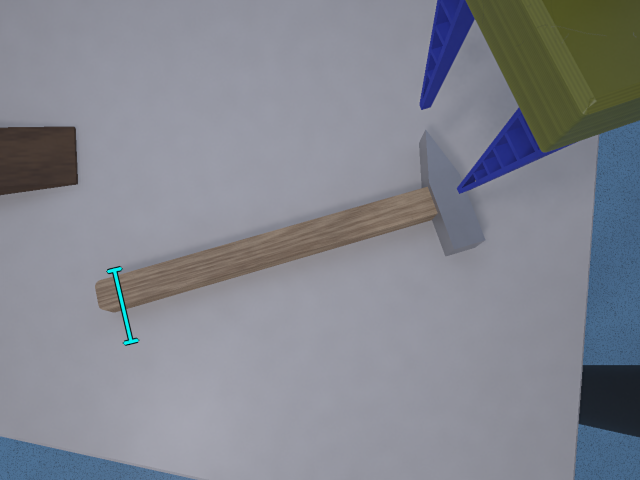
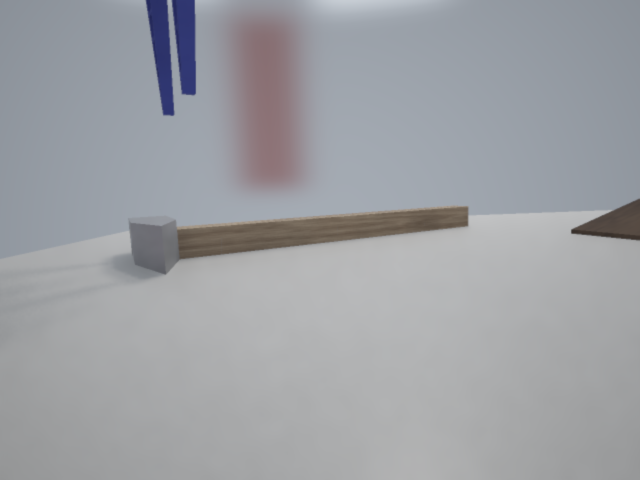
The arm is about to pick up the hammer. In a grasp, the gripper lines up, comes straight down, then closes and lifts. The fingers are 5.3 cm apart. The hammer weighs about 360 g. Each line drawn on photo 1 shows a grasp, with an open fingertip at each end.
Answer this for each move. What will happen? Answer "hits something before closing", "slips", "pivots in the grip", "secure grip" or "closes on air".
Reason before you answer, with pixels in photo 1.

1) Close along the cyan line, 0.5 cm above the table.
Open fingertips: (114, 270) and (131, 341)
Way in: clear.
The fingers overlap it by 1.3 cm from their tips.
Width at the pads: 2.0 cm
Once gripped, the pads press on it head-on.
Weight: about 360 g
Center of mass: (421, 209), 22.5 cm horizontally from the middle of where it's gripped
That's more twist than the pads can resist.
Answer: pivots in the grip
